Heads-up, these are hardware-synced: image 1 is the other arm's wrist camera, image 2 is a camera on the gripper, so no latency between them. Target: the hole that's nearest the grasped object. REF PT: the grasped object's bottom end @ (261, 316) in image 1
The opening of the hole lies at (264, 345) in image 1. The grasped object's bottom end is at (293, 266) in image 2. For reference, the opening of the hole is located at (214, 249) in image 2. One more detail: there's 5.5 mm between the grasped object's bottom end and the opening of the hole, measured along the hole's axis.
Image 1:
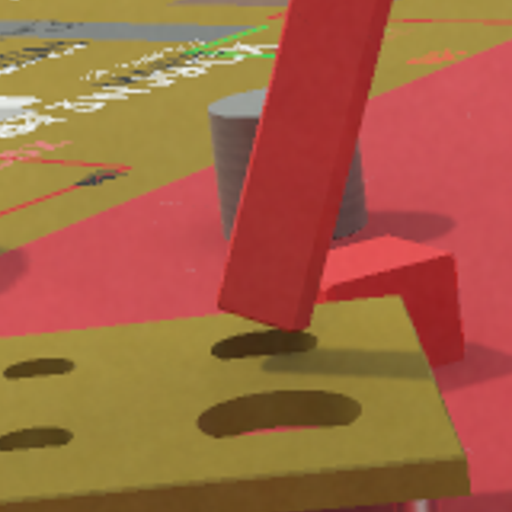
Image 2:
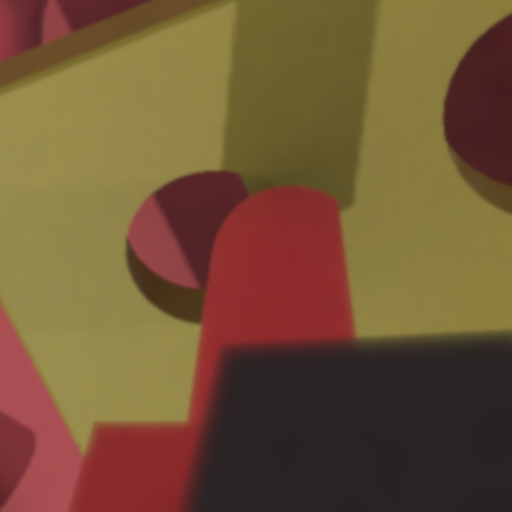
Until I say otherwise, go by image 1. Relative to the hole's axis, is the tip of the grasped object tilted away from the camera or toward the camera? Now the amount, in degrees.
Away, 1°
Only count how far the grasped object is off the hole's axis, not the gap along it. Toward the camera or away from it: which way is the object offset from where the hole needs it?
Toward
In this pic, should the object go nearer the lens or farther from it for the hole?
Farther
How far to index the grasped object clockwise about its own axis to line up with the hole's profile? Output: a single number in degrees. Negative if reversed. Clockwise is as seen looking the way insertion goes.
-20
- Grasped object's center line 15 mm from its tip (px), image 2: (295, 334)
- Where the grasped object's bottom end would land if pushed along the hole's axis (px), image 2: (285, 223)
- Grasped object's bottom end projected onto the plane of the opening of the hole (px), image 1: (266, 358)
